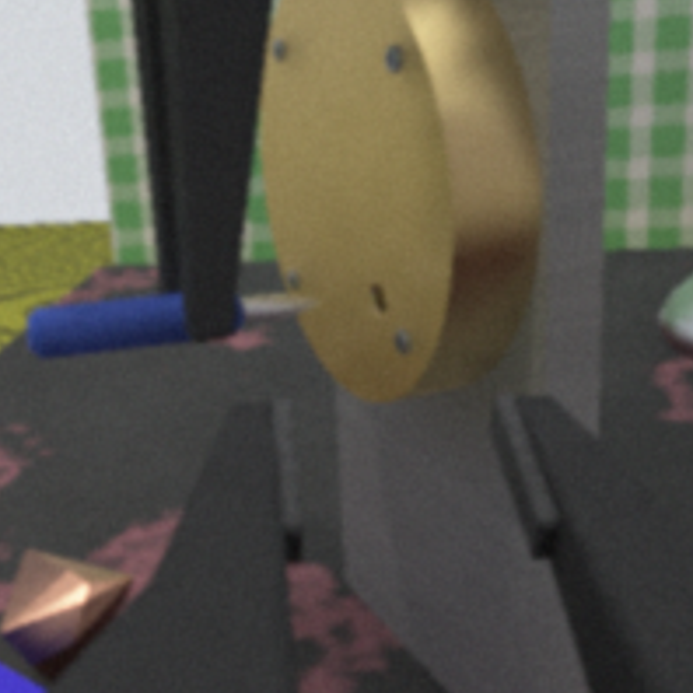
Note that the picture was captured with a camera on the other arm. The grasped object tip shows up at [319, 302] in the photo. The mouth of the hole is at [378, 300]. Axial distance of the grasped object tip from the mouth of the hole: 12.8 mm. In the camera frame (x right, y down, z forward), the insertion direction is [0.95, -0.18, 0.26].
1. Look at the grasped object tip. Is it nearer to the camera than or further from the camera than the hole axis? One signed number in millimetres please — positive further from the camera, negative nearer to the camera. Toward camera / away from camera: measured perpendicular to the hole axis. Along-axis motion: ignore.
0

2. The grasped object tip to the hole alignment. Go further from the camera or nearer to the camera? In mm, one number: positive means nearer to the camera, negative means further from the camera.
0

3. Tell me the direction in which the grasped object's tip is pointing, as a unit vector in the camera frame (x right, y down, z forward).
[0.96, -0.12, 0.25]

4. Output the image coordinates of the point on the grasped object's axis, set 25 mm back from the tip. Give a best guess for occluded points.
[197, 316]

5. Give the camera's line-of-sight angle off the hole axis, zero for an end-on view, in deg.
65 deg

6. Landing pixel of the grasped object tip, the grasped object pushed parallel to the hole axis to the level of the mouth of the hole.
[377, 292]

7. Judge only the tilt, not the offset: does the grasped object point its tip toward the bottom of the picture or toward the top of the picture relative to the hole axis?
down

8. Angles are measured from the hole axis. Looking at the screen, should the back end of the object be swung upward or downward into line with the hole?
downward

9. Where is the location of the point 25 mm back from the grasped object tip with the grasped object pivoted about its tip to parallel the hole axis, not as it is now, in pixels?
[199, 323]

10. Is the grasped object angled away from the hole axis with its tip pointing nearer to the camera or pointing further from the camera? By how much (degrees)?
nearer, 1 deg

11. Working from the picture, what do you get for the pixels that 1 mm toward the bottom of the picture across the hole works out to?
5.0
